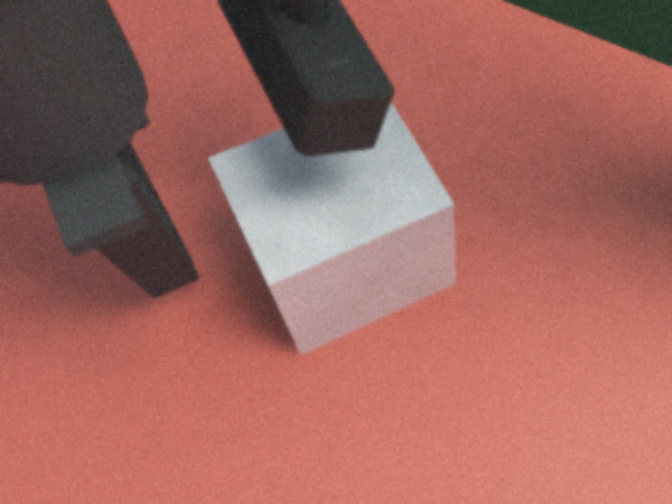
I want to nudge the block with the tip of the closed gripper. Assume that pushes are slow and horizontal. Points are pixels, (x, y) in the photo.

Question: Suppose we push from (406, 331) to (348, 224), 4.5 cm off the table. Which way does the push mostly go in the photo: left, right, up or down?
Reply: up

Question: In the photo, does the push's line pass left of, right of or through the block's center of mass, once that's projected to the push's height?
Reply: Through it

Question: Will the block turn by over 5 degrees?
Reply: No.
